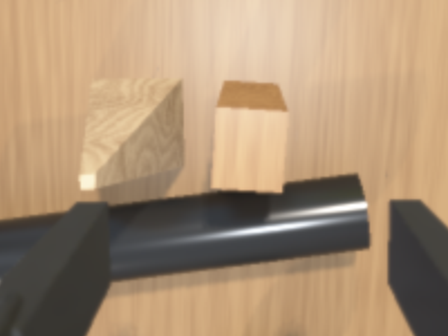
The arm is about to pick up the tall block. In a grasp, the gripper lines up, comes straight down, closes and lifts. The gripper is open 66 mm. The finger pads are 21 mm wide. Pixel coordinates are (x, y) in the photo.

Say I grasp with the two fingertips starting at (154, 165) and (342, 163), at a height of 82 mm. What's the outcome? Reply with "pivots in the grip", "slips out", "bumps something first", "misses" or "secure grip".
misses
